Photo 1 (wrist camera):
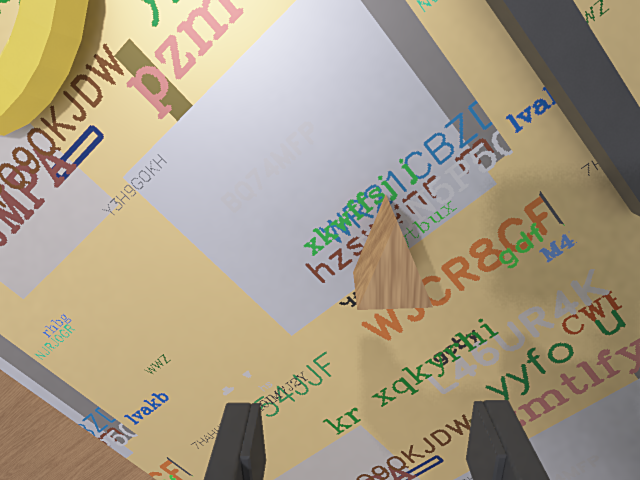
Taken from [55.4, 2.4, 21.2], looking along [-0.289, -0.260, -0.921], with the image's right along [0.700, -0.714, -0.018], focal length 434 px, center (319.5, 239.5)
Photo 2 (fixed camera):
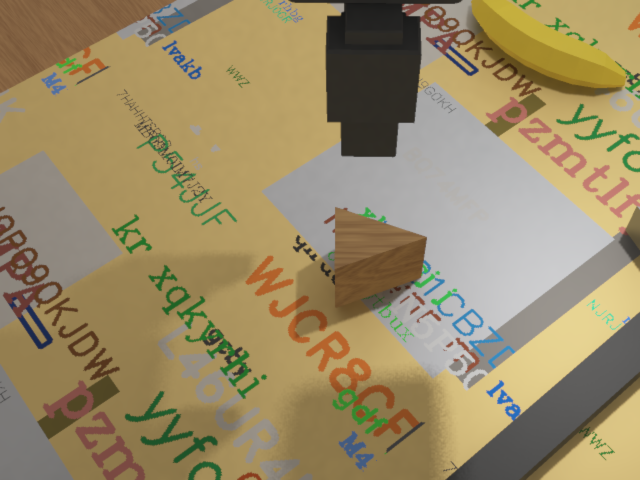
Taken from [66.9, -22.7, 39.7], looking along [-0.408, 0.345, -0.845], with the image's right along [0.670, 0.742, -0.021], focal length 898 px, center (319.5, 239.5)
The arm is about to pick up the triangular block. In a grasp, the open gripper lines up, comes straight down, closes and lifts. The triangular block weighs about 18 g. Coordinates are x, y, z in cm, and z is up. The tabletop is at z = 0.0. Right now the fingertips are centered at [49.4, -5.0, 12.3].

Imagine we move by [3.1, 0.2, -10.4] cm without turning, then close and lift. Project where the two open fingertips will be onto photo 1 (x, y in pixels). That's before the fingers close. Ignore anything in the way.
[335, 220] and [454, 217]

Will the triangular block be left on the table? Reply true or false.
false
